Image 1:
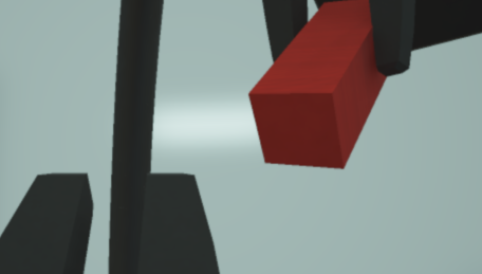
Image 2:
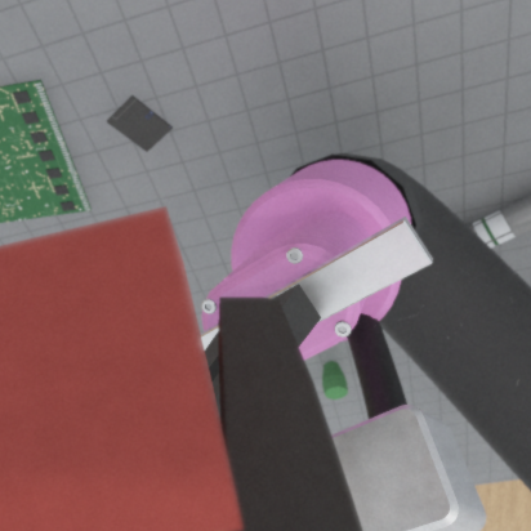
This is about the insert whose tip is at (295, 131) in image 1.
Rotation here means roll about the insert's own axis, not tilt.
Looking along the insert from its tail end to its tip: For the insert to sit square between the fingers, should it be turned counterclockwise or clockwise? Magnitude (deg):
clockwise, 13°

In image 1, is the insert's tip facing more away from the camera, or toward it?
toward
